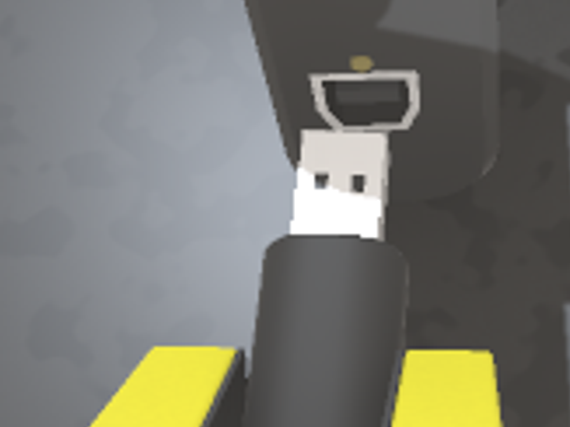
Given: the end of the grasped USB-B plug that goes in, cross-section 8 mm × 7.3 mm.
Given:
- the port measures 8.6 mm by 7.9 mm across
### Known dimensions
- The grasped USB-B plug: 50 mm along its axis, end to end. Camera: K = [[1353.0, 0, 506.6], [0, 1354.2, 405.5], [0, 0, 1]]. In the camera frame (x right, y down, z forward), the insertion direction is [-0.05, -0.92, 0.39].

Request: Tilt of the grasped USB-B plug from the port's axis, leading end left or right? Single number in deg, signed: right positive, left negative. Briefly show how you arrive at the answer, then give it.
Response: Leading end at (349, 149)
20 mm back along its center line: (329, 336)
If it were straight, that would be at (349, 331)
The difference has a component of 19.8 px left
At about 10.77 px/mm, that's 19.8 / 10.77 = 1.8 mm
Its tail end leans asin(1.8 / 20) = 5° that way, so its leading end points right
Answer: 5

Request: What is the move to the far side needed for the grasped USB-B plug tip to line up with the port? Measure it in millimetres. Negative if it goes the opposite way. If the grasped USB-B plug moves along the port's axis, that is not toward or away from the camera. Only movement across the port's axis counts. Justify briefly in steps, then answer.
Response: Leading end at (349, 149), port at (368, 102)
Gap along the axis ≈ 7.0 mm
Pushed straight in, it lands at (349, 90)
Its miss has a component of 11.6 px to the near side
Scale that way ≈ 5.92 px/mm
Offset = 11.6 / 5.92 = 2.0 mm
Answer: 2.0

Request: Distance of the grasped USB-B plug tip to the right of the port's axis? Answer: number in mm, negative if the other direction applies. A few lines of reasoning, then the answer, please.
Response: Leading end at (349, 149), port at (368, 102)
Gap along the axis ≈ 7.0 mm
Pushed straight in, it lands at (349, 90)
Its miss has a component of 19.0 px left
Scale that way ≈ 9.9 px/mm
Offset = 19.0 / 9.9 = 1.9 mm
Answer: -1.9

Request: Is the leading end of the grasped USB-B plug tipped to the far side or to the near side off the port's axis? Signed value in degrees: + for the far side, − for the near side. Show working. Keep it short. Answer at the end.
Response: If it were straight, the grasped USB-B plug would be seen about 56° from end-on
It's seen about 60° from end-on
Its tail end leans 60 - 56 = 4° to the far side, so its leading end points to the near side
Answer: -4

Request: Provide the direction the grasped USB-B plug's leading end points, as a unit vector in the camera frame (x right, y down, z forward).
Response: [0.05, -0.94, 0.33]

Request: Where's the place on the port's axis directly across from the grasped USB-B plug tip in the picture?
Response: (368, 160)

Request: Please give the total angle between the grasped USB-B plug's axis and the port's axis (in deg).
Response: 7

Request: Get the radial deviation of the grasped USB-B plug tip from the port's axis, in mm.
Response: 2.7
